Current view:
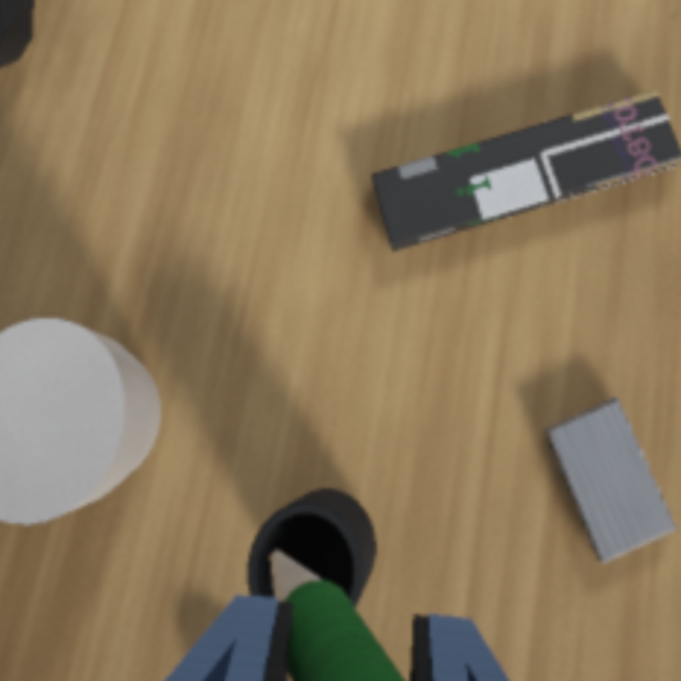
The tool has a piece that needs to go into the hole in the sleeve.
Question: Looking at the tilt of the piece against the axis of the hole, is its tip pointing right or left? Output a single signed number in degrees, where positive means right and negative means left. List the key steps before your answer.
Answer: Tip at (276, 557)
30 mm back along its center line: (312, 621)
If it were straight, that would be at (243, 586)
The difference has a component of 68.2 px right
At about 8.3 px/mm, that's 68.2 / 8.3 = 8.2 mm
Its back end leans asin(8.2 / 30) = 16° that way, so its tip points left
Answer: -16

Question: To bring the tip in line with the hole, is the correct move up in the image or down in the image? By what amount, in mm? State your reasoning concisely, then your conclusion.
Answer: Tip at (276, 557), hole at (305, 570)
Gap along the axis ≈ 26.4 mm
Pushed straight in, it lands at (298, 539)
Its miss has a component of 31.5 px up in the image
Scale that way ≈ 7.27 px/mm
Offset = 31.5 / 7.27 = 4.3 mm
Answer: 4.3 mm down

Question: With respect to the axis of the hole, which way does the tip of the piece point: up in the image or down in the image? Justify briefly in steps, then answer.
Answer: Tip at (276, 557)
30 mm back along its center line: (312, 621)
If it were straight, that would be at (243, 586)
The difference has a component of 35.4 px down in the image
At about 10.14 px/mm, that's 35.4 / 10.14 = 3.5 mm
Its back end leans asin(3.5 / 30) = 7° that way, so its tip points up in the image
Answer: up

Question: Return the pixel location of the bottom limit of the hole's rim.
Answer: (304, 631)

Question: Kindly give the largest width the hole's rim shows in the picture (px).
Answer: 118

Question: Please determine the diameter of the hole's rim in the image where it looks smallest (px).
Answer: 98
